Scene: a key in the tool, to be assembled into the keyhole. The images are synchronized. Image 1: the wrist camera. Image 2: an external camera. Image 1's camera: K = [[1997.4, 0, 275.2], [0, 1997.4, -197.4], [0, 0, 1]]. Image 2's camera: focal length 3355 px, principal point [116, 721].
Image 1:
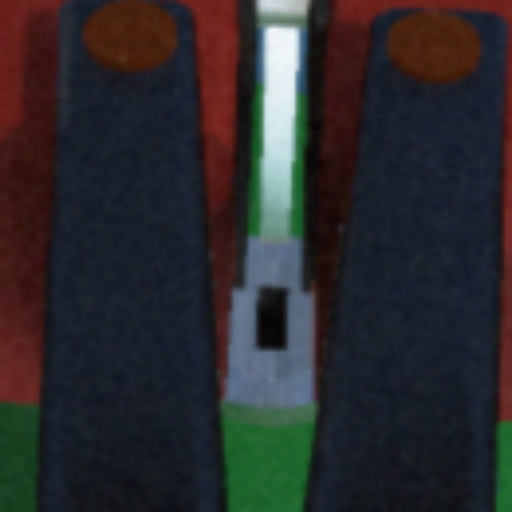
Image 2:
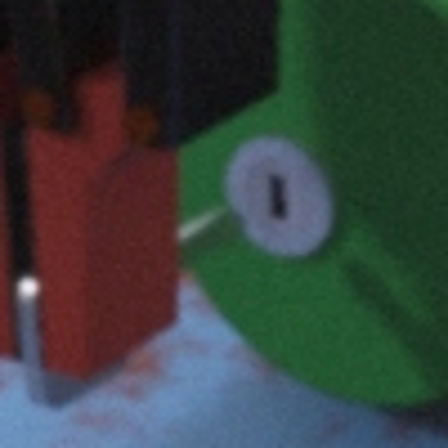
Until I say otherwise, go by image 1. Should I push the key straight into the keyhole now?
Yes. It's lined up and straight, so push it straight in.
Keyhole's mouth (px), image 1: [272, 317]
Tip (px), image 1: [274, 234]
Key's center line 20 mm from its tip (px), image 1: [281, 43]
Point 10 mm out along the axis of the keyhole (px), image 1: [275, 232]
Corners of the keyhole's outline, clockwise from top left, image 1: [257, 285], [288, 287], [286, 351], [254, 349]
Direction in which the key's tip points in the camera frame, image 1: [-0.03, 0.81, 0.58]
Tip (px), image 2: [238, 220]
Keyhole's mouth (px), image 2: [278, 197]
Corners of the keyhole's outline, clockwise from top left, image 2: [269, 174], [284, 177], [286, 220], [271, 217]
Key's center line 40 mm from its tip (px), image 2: [70, 323]
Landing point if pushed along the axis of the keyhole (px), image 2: [278, 196]
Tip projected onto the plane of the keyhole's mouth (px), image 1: [271, 319]

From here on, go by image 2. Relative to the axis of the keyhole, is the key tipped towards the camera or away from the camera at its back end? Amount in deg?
0.0 degrees
